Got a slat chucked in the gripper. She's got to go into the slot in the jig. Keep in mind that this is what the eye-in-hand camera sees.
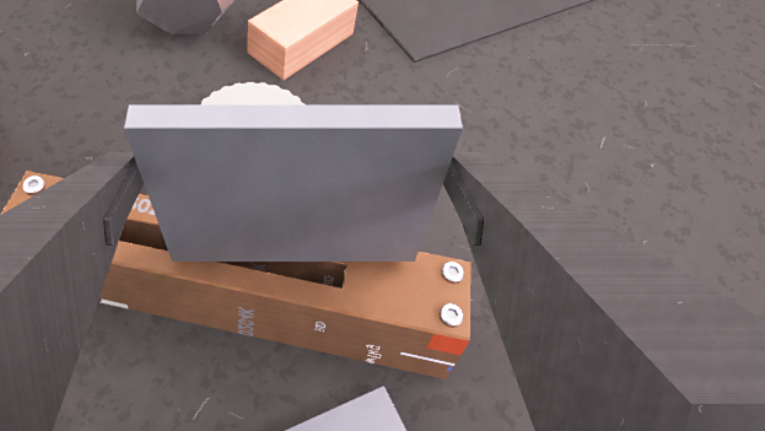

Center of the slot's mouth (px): [224, 250]
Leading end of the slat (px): [293, 251]
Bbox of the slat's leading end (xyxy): [172, 242, 414, 261]
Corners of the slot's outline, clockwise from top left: [114, 215], [346, 264], [342, 287], [104, 237]
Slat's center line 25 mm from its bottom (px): [293, 210]
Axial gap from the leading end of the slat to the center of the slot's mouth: 3.3 mm
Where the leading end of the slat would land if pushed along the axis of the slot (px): [292, 257]
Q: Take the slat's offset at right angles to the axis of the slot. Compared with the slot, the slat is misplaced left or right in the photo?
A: Right
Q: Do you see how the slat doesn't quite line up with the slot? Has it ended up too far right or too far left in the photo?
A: It's ended up too far right.
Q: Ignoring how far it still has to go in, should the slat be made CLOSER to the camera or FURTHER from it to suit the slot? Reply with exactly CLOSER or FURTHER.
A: FURTHER
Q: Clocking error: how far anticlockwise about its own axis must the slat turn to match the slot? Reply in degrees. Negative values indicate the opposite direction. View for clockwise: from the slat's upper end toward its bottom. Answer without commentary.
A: -11
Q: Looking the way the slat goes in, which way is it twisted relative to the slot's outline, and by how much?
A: Counterclockwise, 11°
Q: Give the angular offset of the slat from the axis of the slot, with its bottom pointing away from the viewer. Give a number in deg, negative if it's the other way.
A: 5
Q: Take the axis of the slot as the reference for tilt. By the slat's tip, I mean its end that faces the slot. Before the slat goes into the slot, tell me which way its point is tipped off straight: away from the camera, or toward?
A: Away
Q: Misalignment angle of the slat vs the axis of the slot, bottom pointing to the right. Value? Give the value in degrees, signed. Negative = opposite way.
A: 3
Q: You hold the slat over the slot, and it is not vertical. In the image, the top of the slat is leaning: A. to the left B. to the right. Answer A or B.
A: A
